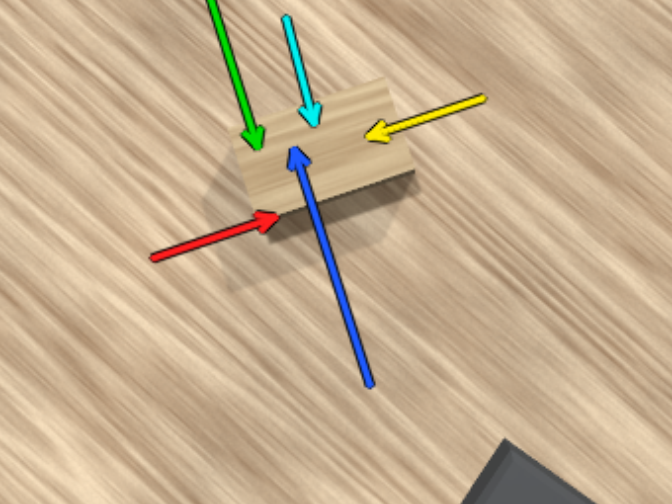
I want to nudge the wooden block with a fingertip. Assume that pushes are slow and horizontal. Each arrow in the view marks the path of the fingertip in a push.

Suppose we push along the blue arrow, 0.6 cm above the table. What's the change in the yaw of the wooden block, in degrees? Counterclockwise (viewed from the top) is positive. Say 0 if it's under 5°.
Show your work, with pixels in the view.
The push goes from (370, 385) to (294, 150).
In the view, it goes mostly up.
The center of mass is at (323, 151).
The push's line passes left of the center of mass.
Pushing up, left of the center of mass, turns it clockwise.
Answer: -32
